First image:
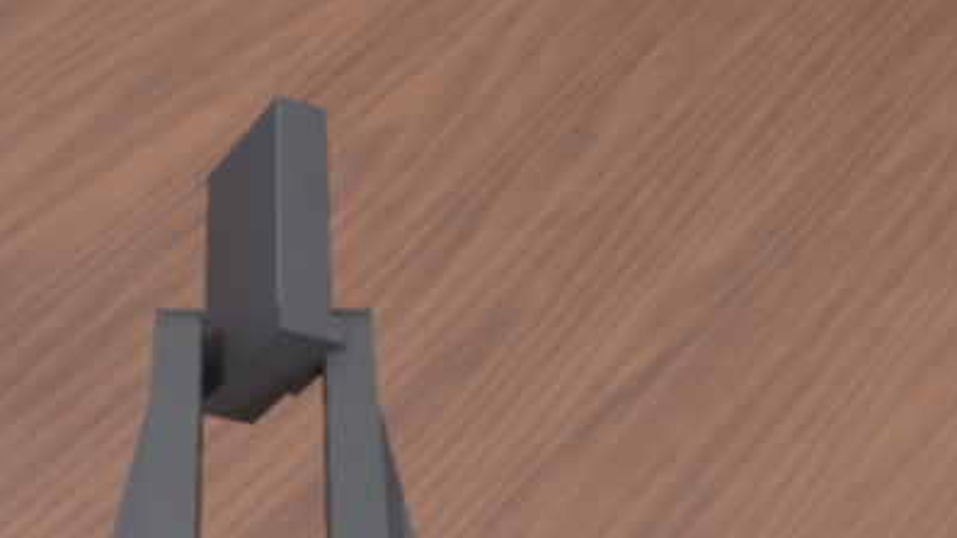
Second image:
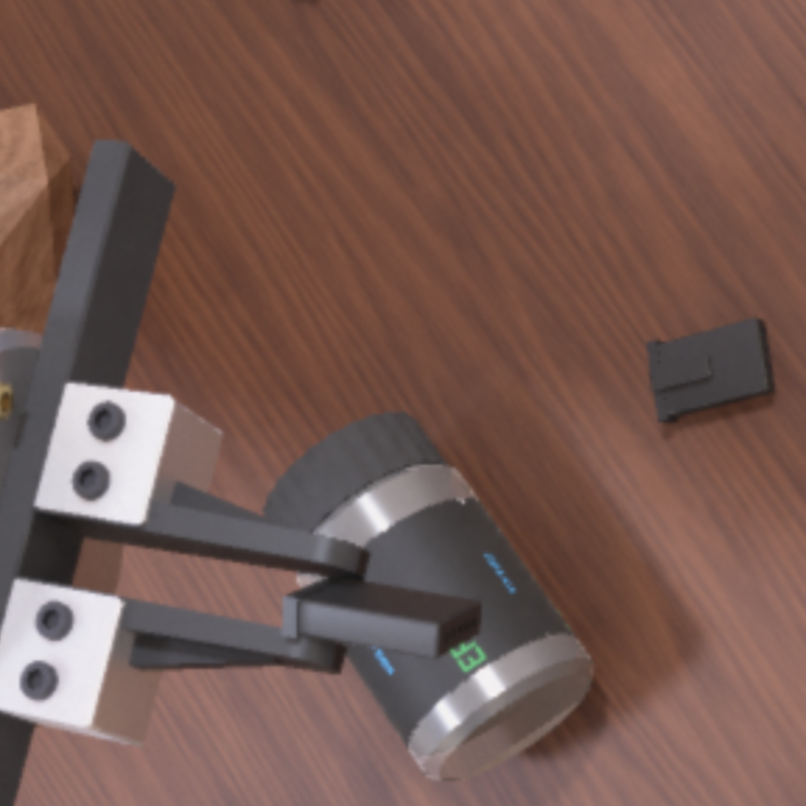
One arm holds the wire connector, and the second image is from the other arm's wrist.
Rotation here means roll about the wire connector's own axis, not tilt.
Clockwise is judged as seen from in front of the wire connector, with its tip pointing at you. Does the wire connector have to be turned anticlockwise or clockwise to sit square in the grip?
clockwise

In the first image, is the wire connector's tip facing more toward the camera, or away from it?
away
